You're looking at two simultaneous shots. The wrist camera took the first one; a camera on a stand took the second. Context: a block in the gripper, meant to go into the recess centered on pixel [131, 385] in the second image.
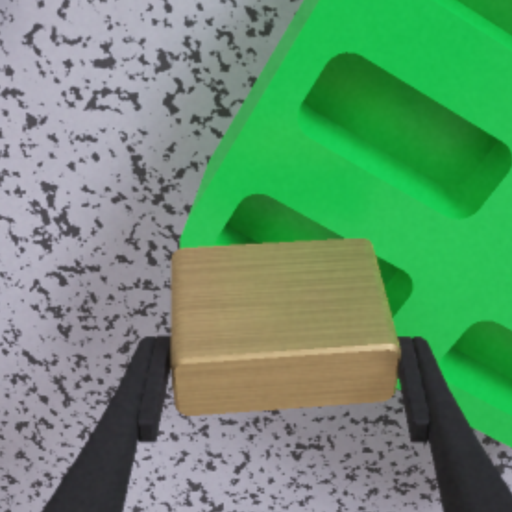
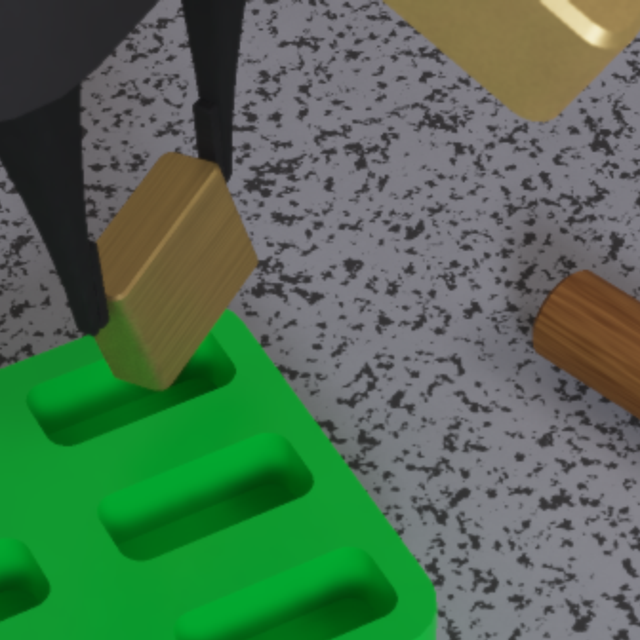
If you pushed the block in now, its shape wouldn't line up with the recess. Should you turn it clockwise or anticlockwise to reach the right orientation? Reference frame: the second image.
Turn it clockwise.
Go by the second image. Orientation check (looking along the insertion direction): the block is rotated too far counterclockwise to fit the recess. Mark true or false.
True
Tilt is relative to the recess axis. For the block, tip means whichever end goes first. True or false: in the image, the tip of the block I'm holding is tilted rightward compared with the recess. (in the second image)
True
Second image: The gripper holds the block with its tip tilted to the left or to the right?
The tip is tilted to the right.
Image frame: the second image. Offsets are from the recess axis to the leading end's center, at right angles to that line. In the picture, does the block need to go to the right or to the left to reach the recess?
It needs to go to the left.
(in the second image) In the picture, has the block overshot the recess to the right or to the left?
It has overshot to the right.
